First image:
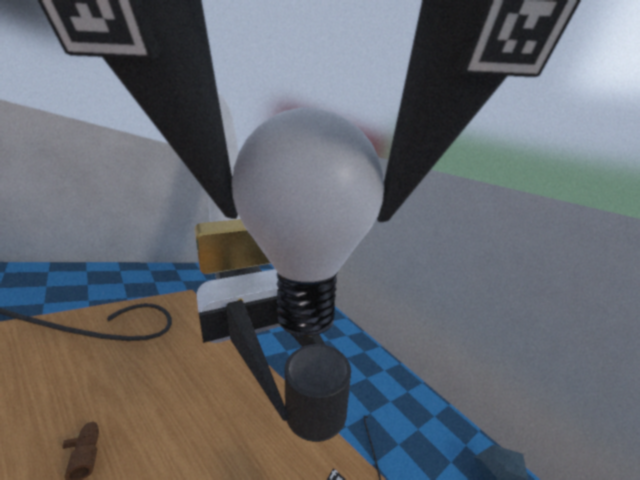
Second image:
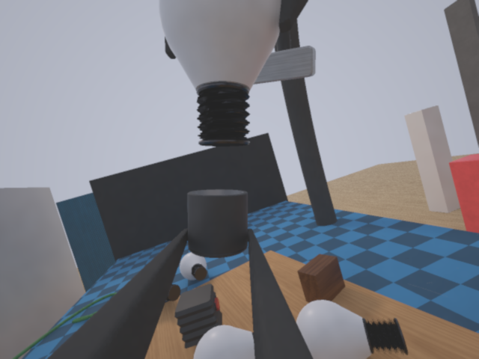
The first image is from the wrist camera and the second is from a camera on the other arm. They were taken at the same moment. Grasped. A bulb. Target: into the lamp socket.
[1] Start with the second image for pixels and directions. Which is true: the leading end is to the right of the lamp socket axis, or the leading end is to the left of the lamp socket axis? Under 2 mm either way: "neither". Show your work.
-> Leading end at x=224, y=145, lamp socket at x=218, y=192
Gap along the axis ≈ 23.9 mm
Pushed straight in, it lands at x=224, y=193
Its miss has a component of 6.3 px to the right
Scale that way ≈ 1.96 px/mm
Offset = 6.3 / 1.96 = 3.2 mm
=> Right
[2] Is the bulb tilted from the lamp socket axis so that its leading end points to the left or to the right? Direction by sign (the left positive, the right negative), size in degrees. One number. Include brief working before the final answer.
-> Leading end at x=224, y=145
50 mm back along its center line: x=222, y=38
If it were straight, that would be at x=223, y=40
The difference has a component of 1.9 px to the left
At about 2.11 px/mm, that's 1.9 / 2.11 = 0.9 mm
Its tail end leans asin(0.9 / 50) = 1° that way, so its leading end points to the right
=> -1
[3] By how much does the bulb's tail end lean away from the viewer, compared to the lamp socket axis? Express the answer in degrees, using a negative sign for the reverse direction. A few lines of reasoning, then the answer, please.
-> Leading end at x=224, y=145
50 mm back along its center line: x=222, y=38
If it were straight, that would be at x=223, y=40
The difference has a component of 2.2 px toward the viewer
At about 1.22 px/mm, that's 2.2 / 1.22 = 1.8 mm
Its tail end leans asin(1.8 / 50) = 2° that way, so its leading end points away from the viewer
=> -2
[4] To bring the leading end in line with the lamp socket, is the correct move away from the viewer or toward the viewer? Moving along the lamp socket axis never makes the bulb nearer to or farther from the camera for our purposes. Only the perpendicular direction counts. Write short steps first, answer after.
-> The second image: leading end at x=224, y=145, lamp socket at x=218, y=192
The first image: leading end at x=306, y=319, lamp socket at x=317, y=367
Let g be the gap along the axis, d the offset away from the second image's camera, and s the offset to the right in the second image
s ≈ 3.2 mm
In the second image it looks 23.1 mm out along the axis: 0.99 g + 0.11 d = 23.1
In the first image it looks 19.4 mm out along the axis: 0.69 g - 0.62 d - 0.38 s = 19.4
Solving: g = 24.1 mm, d = -6.5 mm
=> Away
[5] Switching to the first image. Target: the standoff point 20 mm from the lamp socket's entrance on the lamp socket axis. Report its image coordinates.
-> x=319, y=333
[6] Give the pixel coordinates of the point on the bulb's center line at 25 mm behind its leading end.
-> x=307, y=269
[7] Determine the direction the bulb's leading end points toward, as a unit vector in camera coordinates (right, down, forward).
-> [-0.03, 0.94, 0.34]
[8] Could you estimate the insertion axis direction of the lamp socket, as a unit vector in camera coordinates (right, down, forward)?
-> [-0.04, 0.93, 0.37]
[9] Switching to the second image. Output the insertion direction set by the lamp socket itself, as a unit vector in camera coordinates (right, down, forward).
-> [0.00, 1.00, 0.05]
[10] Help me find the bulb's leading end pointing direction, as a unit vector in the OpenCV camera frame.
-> [0.01, 1.00, 0.09]
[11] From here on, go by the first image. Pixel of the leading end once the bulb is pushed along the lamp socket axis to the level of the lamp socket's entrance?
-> x=305, y=360
